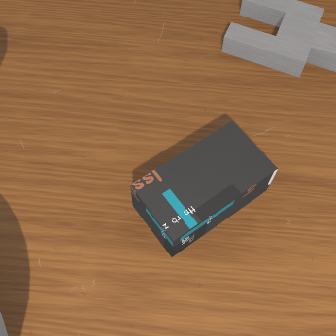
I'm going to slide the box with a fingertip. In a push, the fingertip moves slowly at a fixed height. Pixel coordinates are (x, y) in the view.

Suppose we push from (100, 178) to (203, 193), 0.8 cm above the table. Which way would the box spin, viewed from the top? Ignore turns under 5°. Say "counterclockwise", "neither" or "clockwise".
counterclockwise
